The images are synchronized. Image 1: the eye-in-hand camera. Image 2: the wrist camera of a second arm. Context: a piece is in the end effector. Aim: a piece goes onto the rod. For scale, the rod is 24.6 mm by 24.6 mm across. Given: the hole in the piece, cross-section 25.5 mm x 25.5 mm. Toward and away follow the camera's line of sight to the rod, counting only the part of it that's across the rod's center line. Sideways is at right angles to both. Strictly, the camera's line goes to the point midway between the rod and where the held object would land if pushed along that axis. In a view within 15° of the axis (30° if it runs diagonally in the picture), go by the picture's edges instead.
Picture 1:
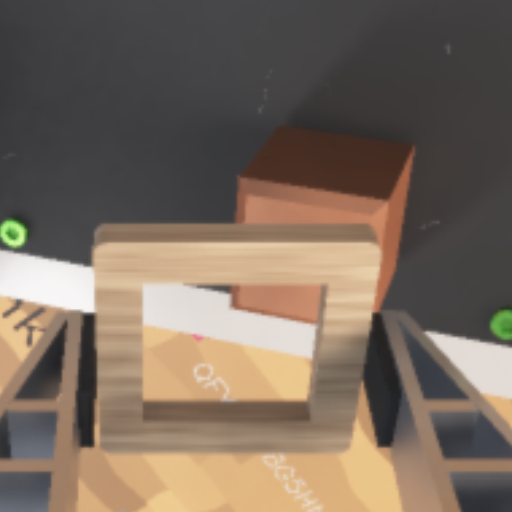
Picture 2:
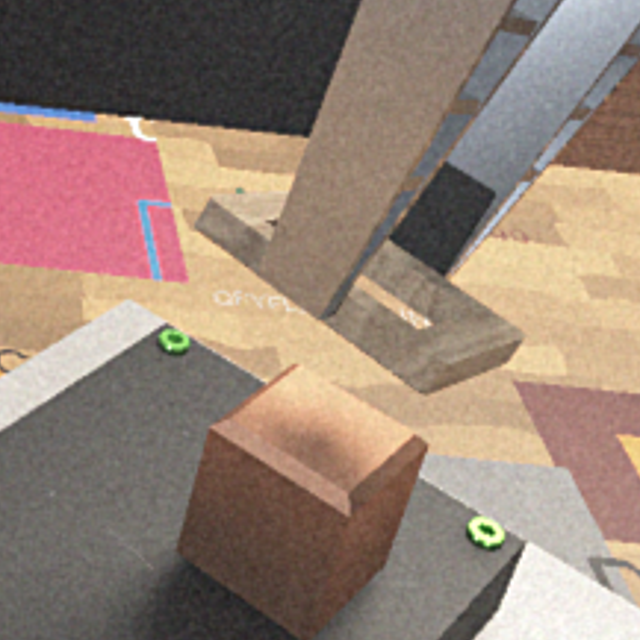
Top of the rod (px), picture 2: [323, 425]
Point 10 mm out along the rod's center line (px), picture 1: [287, 289]
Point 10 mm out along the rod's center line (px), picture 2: [339, 375]
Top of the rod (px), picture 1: [302, 262]
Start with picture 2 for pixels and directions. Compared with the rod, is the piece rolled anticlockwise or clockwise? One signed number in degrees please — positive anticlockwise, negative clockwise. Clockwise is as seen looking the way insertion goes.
0.0
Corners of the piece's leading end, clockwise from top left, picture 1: [93, 222], [377, 222], [345, 431], [101, 431]
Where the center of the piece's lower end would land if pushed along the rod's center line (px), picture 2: [308, 439]
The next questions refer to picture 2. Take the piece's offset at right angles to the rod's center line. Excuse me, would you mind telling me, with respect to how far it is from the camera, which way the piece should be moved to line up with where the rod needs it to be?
Farther from the camera
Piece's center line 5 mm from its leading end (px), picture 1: [231, 355]
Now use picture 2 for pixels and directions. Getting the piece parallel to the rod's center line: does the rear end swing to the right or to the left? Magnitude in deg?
Left, 13.7°
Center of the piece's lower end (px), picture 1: [229, 334]
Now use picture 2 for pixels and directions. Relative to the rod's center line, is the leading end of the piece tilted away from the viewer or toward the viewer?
Toward
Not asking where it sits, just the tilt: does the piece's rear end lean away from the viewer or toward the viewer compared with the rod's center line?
Away
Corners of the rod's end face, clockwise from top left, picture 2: [230, 418], [300, 365], [415, 433], [348, 493]
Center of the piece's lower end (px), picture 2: [353, 296]
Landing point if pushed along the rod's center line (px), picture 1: [275, 258]
